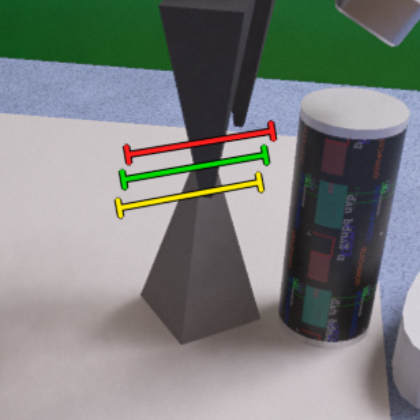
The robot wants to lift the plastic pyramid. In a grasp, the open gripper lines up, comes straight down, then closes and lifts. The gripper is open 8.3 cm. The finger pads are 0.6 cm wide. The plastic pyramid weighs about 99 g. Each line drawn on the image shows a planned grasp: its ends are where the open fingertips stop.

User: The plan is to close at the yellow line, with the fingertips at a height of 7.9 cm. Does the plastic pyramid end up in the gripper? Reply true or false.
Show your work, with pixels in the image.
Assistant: Open fingertips: [119, 208] and [259, 182]
Way in: clear.
The fingers overlap it by 2.6 cm from their tips.
Width at the pads: 1.8 cm
Once gripped, the pads press on it about 15° from head-on.
Weight: about 99 g
Center of mass: [200, 267], 0.0 cm horizontally from the middle of where it's gripped
The pads can hold that.
Answer: true
